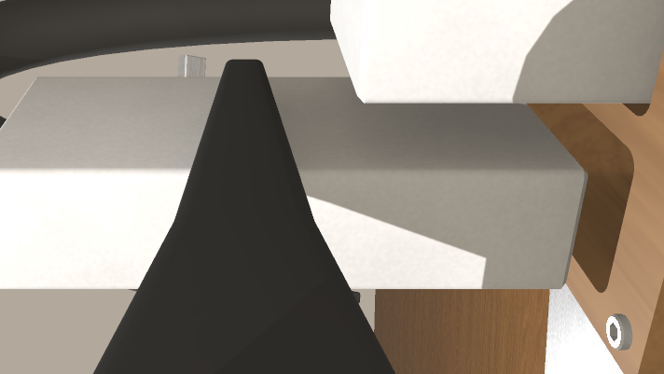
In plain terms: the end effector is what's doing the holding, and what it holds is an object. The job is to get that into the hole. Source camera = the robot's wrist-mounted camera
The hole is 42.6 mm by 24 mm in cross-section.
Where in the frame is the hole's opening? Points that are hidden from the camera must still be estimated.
(564, 165)
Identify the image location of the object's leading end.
(533, 172)
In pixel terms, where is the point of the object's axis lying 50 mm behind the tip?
(234, 172)
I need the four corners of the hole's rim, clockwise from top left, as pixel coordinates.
(532, 56), (637, 157), (604, 301), (514, 170)
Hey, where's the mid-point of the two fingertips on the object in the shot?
(244, 149)
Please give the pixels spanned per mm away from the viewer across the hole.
2.5
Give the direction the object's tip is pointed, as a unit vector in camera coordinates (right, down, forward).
[1.00, 0.00, 0.00]
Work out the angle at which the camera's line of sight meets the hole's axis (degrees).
68°
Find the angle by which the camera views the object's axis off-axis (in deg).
70°
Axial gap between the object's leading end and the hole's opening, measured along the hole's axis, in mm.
5.3 mm
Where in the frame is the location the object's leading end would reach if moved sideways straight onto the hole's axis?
(533, 165)
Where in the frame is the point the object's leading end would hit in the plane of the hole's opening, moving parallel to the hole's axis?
(565, 172)
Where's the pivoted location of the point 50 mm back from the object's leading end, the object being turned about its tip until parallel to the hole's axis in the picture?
(234, 172)
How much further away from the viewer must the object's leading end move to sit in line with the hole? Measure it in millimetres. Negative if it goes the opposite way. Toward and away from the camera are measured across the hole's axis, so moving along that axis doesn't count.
0.2
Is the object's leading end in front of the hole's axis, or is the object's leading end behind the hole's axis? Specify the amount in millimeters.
In front, 0.2 mm
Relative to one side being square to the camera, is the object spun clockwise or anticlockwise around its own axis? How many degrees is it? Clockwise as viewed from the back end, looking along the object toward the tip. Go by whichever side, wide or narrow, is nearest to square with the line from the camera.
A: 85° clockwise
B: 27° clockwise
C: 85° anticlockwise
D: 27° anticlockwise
B
